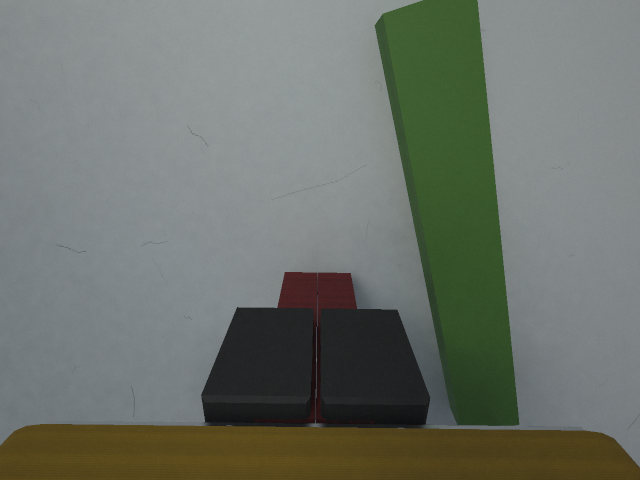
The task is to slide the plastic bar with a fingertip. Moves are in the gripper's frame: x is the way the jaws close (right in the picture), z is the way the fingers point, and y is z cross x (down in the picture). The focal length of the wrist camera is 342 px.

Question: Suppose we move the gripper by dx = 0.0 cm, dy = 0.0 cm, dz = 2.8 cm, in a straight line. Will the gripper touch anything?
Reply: Yes.
